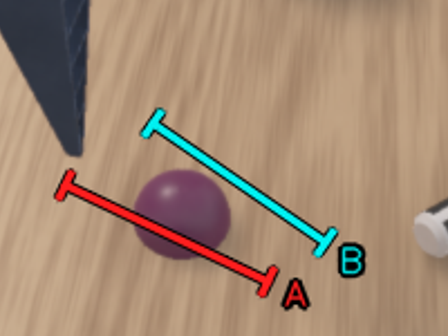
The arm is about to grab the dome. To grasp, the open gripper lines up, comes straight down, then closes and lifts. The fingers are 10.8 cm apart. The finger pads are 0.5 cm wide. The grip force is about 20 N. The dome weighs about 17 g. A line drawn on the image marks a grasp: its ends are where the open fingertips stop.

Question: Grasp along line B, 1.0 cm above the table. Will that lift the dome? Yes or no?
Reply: No
